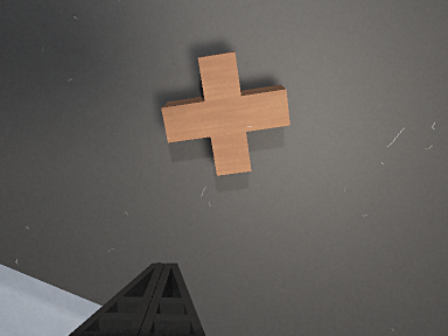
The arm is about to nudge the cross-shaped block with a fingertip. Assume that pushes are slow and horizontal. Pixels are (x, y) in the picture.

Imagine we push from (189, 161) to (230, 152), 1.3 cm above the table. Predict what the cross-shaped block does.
It slides, and turns counterclockwise by about 20° (seen from above).
